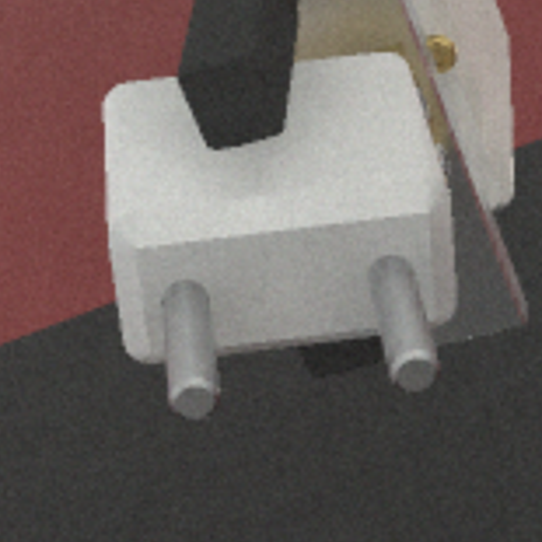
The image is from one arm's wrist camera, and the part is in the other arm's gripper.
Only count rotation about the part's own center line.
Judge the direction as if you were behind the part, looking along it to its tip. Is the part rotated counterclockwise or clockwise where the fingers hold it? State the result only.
counterclockwise
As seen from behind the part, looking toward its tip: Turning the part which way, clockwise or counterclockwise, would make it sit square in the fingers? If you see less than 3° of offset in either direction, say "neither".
clockwise
